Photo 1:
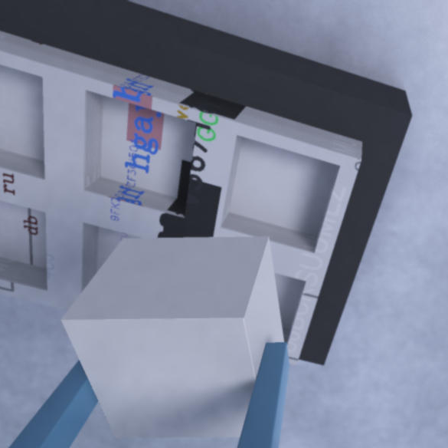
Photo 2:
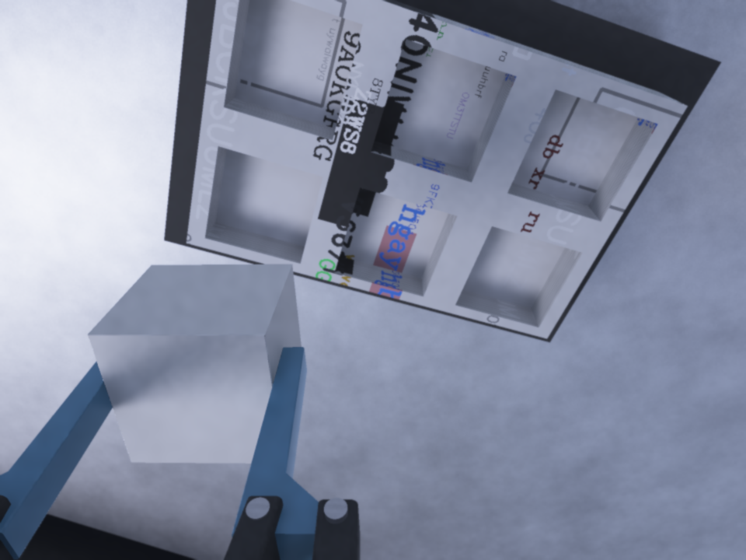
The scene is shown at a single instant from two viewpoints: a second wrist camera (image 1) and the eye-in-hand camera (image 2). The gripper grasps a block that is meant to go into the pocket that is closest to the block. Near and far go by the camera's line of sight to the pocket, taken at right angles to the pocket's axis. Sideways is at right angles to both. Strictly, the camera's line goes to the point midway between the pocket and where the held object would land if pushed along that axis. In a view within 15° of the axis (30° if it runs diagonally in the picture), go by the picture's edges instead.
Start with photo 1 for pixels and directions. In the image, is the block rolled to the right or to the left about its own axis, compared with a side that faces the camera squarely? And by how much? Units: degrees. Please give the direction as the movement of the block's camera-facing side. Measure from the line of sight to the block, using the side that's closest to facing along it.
28° left
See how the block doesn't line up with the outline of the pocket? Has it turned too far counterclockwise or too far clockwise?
counterclockwise
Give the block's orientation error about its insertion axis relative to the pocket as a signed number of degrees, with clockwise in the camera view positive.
-18°
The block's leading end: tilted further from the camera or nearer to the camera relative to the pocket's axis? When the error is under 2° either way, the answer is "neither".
Nearer
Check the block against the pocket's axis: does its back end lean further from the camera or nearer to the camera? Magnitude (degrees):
3° further
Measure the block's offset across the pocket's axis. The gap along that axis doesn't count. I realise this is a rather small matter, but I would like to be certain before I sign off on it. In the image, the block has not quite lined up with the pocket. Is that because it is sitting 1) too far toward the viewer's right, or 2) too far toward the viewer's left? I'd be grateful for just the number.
2
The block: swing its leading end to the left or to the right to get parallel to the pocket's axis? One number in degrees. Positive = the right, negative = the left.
2
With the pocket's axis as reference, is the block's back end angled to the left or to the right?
Right
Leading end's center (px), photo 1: (209, 295)
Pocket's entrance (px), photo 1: (278, 197)
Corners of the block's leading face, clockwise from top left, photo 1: (123, 238), (269, 235), (284, 345), (159, 346)
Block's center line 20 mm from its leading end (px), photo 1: (192, 336)
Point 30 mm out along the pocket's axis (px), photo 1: (267, 225)
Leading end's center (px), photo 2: (232, 323)
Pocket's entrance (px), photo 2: (261, 208)
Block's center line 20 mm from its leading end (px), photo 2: (214, 361)
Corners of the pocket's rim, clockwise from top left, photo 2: (218, 146), (323, 176), (300, 263), (204, 238)
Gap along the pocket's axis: 87.6 mm
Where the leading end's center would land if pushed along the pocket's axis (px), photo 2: (280, 214)
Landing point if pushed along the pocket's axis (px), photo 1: (259, 192)
